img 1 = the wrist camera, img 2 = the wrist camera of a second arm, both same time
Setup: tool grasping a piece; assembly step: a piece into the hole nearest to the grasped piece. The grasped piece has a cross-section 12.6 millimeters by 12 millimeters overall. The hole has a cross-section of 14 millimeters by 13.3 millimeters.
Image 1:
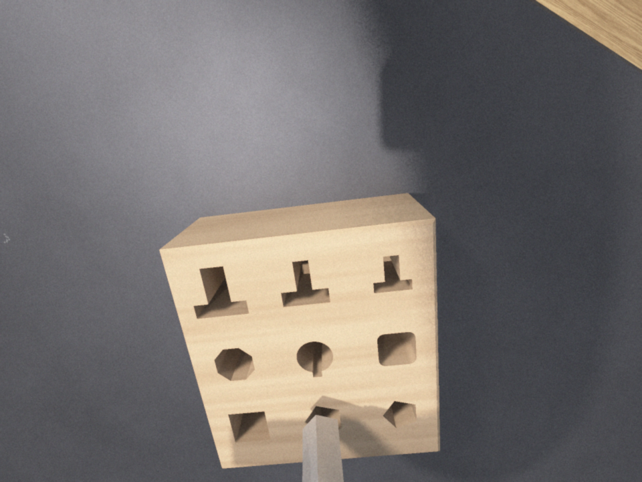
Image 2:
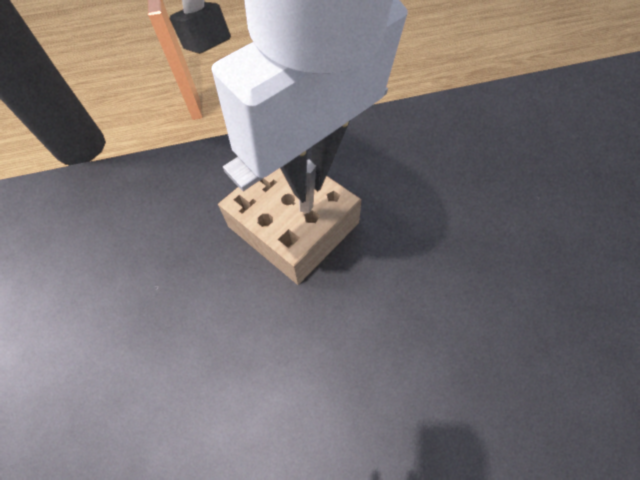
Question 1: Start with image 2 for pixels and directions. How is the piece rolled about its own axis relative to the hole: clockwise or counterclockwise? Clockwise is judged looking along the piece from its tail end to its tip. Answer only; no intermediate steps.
Clockwise

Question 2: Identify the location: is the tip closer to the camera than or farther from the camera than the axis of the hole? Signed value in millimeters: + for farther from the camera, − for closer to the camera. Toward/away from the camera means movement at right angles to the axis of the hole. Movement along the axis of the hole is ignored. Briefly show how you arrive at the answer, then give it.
Image 2: tip at (305, 207), hole at (311, 216)
Image 1: tip at (321, 428), hole at (324, 420)
Let g be the gap along the axis, d the offset away from image 2's camera, and s the offset to the right in image 2
s ≈ -4.3 mm
In image 2 it looks 8.6 mm out along the axis: 0.54 g + 0.84 d + 0.01 s = 8.6
In image 1 it looks 2.2 mm out along the axis: 0.72 g - 0.57 d + 0.41 s = 2.2
Solving: g = 9.0 mm, d = 4.5 mm
Answer: 4.5

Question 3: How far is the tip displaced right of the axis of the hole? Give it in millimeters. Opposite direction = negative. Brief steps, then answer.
Tip at (305, 207), hole at (311, 216)
Gap along the axis ≈ 9.1 mm
Pushed straight in, it lands at (306, 213)
Its miss has a component of 4.9 px left
Scale that way ≈ 1.15 px/mm
Offset = 4.9 / 1.15 = 4.3 mm
Answer: -4.3
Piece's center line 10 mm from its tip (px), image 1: (323, 455)
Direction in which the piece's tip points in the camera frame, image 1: [-0.04, -0.38, 0.92]
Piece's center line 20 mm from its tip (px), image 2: (306, 193)
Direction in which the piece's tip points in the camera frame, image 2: [-0.05, 0.48, 0.88]
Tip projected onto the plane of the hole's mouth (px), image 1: (322, 407)
